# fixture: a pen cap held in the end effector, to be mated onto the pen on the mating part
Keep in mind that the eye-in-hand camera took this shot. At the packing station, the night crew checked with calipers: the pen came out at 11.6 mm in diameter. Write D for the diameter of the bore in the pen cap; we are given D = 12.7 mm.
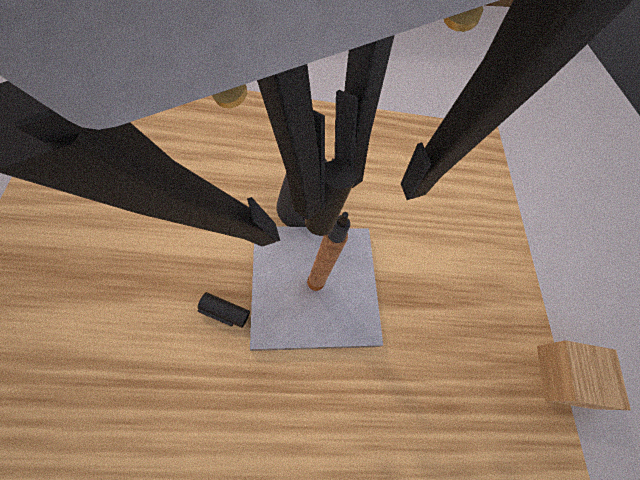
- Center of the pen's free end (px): (345, 214)

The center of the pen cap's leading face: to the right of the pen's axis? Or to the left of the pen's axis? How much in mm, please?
Left, 11 mm

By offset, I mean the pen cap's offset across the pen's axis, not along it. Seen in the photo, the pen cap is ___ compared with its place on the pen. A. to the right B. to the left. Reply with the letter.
B
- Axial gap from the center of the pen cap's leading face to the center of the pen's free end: 6 mm

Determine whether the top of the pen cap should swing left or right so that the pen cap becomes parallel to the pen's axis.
Left

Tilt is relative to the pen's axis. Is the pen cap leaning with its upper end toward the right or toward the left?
Its upper end is leaning toward the right.
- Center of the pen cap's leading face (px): (319, 223)
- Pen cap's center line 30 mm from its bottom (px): (332, 188)
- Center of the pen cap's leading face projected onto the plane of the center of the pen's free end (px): (317, 229)
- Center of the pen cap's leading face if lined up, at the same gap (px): (348, 208)

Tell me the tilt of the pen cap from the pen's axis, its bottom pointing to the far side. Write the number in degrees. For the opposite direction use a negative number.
-4

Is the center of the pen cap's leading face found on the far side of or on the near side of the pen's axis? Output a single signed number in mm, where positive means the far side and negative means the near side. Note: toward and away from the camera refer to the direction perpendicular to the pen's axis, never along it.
-15

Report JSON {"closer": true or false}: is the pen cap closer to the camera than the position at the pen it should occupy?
{"closer": true}
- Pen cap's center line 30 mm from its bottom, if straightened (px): (329, 191)
